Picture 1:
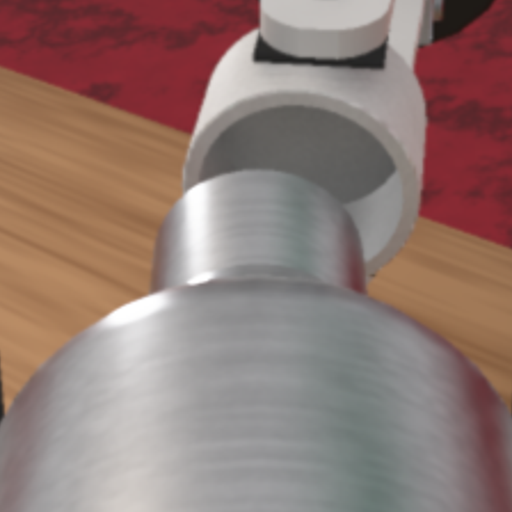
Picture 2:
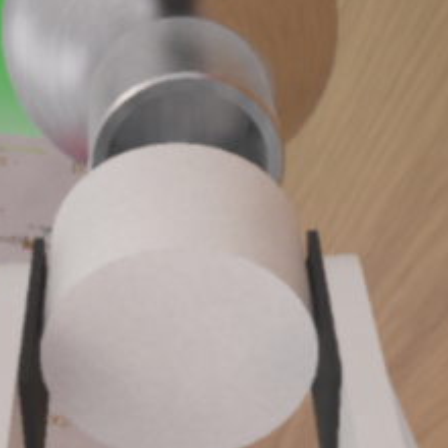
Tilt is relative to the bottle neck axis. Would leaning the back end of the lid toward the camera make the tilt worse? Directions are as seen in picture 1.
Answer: Yes

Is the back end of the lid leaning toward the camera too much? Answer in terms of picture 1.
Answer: Yes

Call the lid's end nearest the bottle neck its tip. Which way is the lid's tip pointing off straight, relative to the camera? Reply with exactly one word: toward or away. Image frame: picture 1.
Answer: away

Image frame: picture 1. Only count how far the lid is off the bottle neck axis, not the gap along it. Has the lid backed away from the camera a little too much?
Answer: No

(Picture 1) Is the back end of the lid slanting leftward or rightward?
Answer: It slants rightward.

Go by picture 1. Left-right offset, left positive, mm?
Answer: -5 mm
